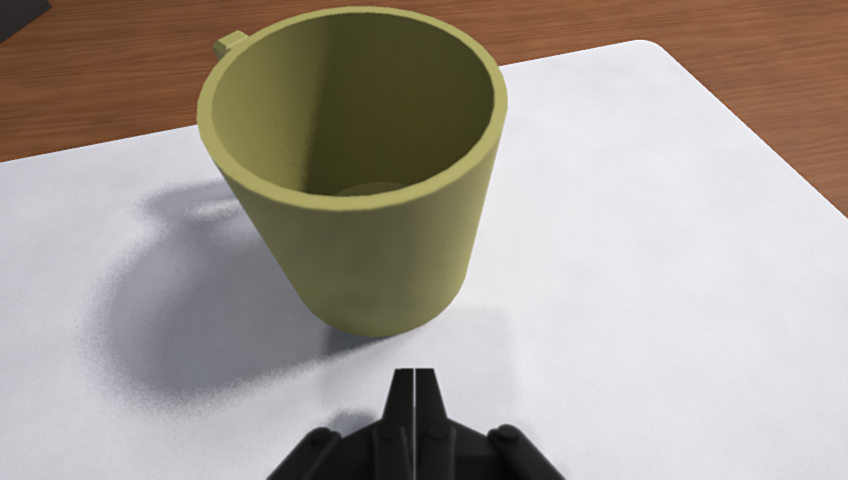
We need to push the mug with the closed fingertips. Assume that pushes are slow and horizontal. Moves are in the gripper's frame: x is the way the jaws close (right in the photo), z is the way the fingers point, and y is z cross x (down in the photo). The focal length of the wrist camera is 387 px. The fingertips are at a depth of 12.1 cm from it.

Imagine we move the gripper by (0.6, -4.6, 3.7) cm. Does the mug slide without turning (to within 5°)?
No

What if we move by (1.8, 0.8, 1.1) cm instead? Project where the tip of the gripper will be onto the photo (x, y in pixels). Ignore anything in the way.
(466, 392)
